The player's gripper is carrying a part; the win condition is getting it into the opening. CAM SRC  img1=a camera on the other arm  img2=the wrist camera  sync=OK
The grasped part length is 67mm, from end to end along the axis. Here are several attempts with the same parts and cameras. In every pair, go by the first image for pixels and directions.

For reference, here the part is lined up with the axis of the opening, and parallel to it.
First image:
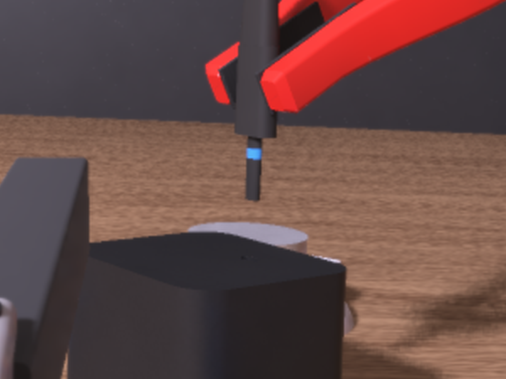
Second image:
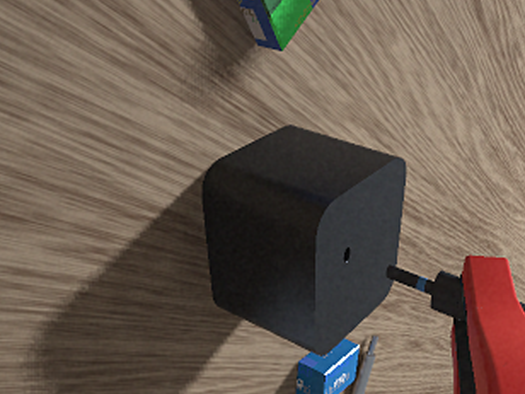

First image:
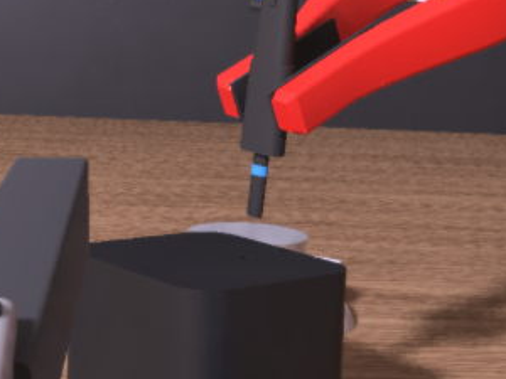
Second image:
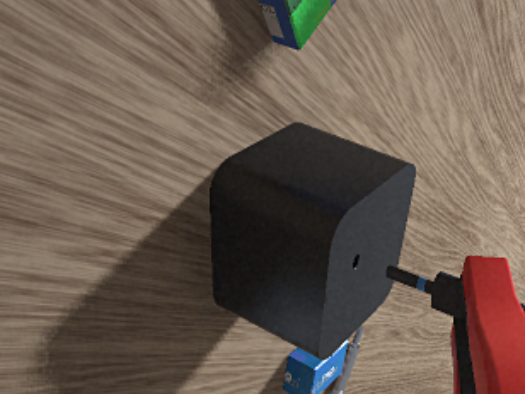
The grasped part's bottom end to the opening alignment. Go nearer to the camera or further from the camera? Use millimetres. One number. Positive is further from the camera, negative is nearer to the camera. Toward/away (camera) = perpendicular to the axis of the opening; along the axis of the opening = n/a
1.2

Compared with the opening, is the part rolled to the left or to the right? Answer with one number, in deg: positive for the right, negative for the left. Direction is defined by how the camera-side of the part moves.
7

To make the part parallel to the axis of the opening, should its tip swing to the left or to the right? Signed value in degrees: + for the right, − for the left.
4

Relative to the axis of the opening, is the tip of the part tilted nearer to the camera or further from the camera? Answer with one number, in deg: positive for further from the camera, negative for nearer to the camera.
2

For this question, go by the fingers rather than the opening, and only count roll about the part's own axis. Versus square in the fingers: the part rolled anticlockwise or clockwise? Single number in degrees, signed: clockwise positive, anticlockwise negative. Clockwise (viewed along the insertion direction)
-7

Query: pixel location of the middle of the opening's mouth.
[249, 258]

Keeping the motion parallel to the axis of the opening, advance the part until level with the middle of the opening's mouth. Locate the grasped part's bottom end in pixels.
[252, 259]

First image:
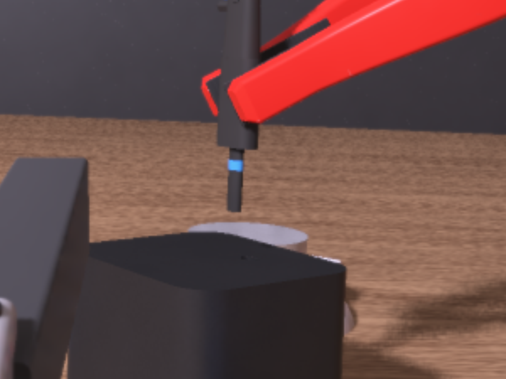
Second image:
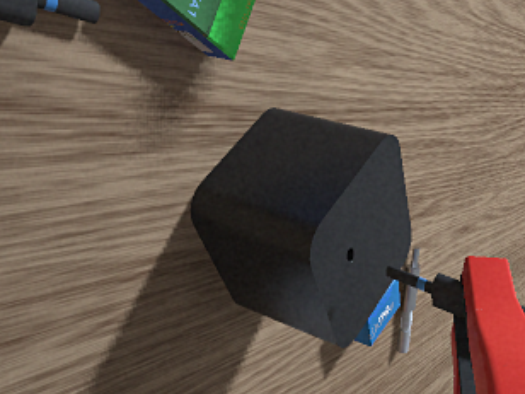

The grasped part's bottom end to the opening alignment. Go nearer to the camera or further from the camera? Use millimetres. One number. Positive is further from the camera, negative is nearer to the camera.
-2.0

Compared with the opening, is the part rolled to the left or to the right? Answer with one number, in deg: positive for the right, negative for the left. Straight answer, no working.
1

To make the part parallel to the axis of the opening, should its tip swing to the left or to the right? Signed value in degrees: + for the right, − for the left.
0

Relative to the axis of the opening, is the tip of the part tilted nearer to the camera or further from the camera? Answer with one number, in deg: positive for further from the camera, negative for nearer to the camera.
-2

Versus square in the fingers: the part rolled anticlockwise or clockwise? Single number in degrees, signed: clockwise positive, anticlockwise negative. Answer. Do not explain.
-21

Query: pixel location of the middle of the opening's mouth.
[249, 258]

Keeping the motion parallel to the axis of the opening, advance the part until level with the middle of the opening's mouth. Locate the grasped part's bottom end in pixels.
[231, 255]

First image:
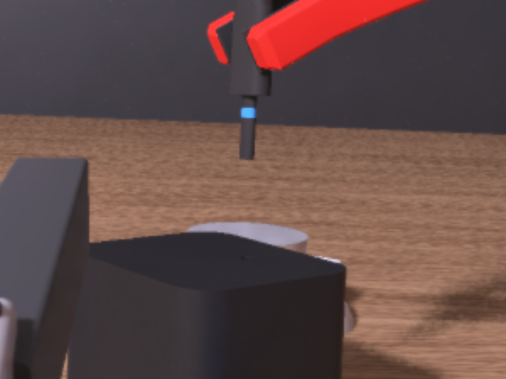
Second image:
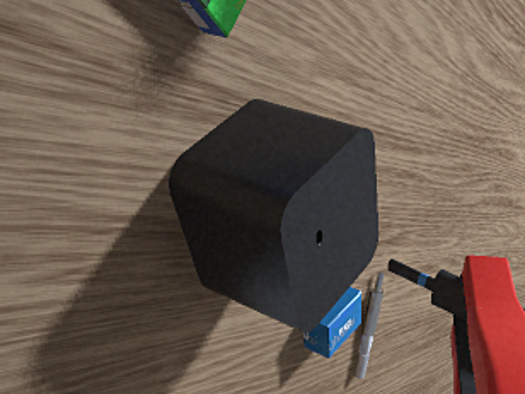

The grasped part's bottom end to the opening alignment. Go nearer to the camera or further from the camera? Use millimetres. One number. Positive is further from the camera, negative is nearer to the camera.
-0.4

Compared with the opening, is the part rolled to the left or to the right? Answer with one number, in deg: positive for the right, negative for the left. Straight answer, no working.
-1

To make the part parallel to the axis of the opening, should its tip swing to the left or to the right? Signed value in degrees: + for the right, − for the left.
0

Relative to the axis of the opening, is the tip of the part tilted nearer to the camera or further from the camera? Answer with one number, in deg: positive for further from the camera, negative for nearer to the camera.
-4

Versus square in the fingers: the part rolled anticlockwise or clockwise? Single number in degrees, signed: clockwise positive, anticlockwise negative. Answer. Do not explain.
-11

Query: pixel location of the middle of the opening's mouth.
[249, 258]

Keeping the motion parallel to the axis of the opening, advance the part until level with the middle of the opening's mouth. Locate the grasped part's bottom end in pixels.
[242, 257]

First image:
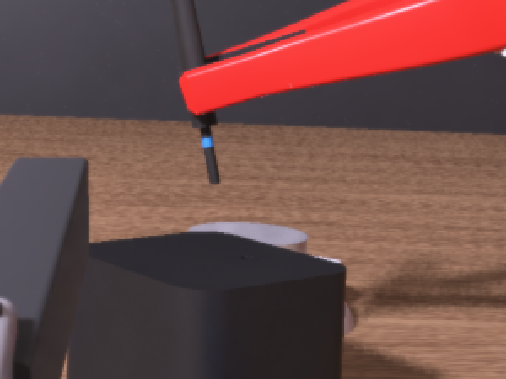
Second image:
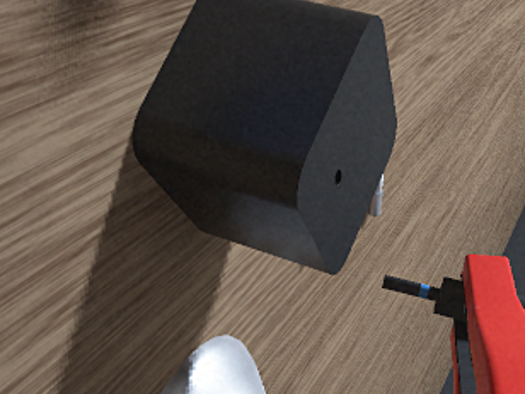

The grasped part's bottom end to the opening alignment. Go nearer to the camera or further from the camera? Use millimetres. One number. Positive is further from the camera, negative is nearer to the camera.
-29.2

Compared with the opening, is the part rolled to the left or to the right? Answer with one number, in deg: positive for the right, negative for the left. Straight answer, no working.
-29

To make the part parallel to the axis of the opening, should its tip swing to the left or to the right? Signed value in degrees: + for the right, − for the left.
-13

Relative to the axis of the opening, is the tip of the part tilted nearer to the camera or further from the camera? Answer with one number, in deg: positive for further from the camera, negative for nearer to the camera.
-3

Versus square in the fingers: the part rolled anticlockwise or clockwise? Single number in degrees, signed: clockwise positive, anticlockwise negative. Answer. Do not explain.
-9

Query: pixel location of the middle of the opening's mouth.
[249, 258]

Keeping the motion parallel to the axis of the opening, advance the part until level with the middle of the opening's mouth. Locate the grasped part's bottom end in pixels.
[213, 233]
